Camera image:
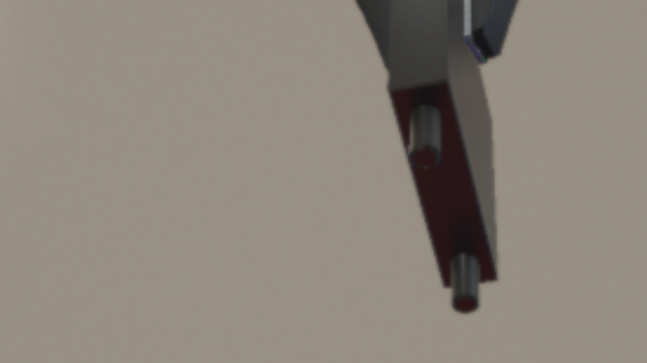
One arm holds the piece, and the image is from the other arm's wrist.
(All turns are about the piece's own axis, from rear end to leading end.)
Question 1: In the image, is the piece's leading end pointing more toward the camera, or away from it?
Toward
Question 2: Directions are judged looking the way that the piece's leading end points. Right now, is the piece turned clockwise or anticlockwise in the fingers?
Anticlockwise
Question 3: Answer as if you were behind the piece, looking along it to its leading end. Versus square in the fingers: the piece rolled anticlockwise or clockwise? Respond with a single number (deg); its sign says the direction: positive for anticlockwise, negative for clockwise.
14.2
